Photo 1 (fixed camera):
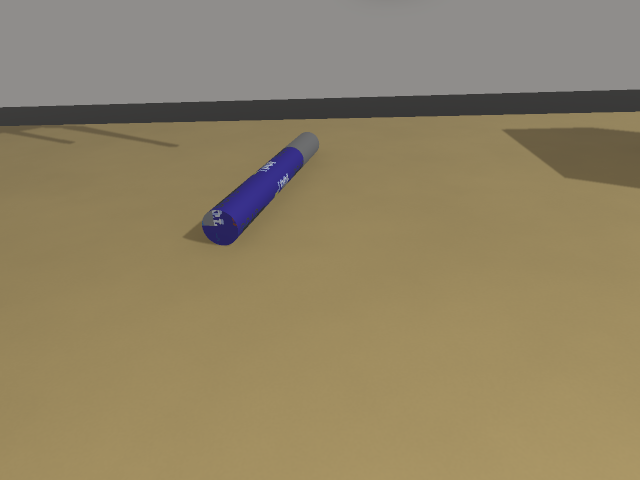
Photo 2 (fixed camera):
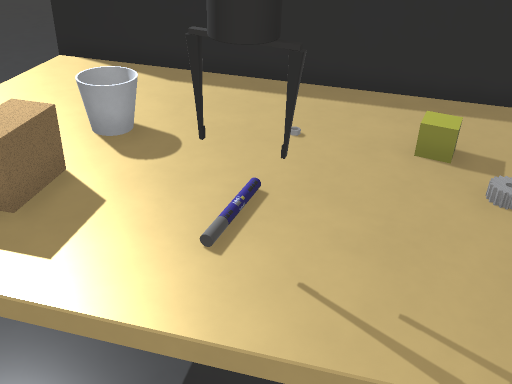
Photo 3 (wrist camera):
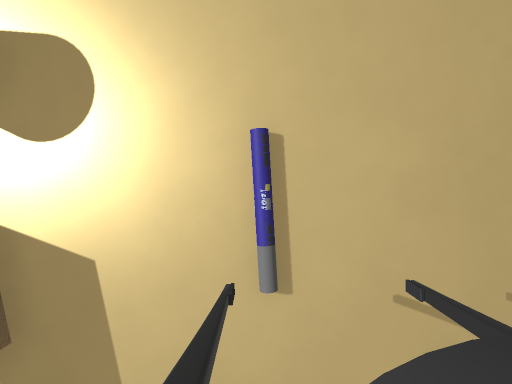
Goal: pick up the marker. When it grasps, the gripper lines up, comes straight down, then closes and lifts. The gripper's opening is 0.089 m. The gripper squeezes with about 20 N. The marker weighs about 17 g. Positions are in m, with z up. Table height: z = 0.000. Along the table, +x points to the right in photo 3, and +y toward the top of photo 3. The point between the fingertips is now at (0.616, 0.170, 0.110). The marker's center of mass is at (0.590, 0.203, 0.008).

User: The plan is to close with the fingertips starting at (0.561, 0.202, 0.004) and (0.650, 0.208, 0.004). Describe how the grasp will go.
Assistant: It's held firmly, and lifts cleanly.
